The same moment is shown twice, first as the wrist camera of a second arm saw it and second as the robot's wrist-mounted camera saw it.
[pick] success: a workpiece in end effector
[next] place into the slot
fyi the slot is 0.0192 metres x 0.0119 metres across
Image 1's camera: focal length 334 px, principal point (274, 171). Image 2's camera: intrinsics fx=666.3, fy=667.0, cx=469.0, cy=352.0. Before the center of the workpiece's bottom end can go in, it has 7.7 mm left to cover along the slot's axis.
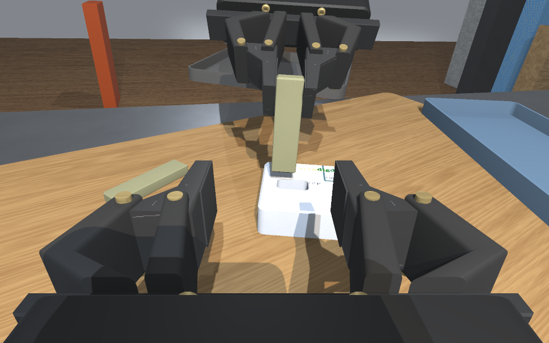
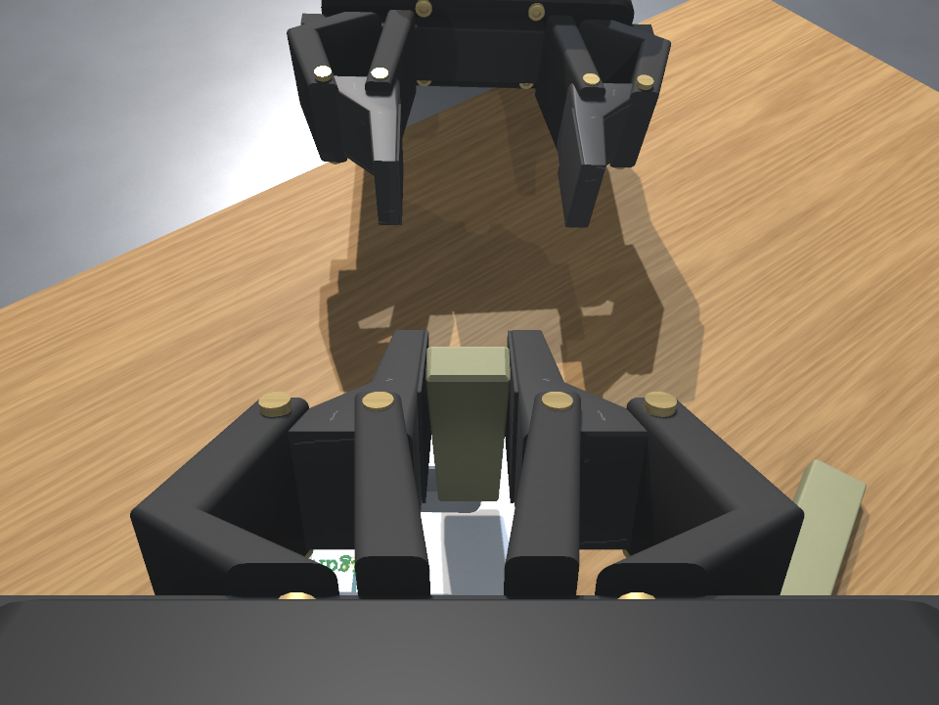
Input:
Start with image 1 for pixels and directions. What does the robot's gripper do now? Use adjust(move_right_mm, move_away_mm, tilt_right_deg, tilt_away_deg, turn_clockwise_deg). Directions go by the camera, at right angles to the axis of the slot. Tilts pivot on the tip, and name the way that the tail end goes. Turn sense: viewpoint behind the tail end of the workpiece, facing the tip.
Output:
adjust(6.5, -2.6, 0, 0, 1)
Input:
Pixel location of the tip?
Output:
(283, 169)
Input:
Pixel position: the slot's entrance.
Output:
(292, 183)
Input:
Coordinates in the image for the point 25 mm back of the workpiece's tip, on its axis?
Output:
(286, 132)
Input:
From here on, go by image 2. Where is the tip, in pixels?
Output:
(468, 488)
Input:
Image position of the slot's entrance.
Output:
(443, 489)
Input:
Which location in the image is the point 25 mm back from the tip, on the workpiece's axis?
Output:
(468, 443)
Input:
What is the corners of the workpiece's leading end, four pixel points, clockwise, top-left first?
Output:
(442, 477), (494, 477), (495, 499), (441, 499)
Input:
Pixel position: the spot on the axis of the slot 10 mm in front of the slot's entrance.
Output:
(442, 473)
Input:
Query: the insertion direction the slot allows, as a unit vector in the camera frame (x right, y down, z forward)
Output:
[0.00, 0.56, 0.83]
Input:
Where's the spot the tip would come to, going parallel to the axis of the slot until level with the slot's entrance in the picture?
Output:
(468, 500)
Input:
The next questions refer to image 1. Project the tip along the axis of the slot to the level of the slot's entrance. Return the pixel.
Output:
(282, 180)
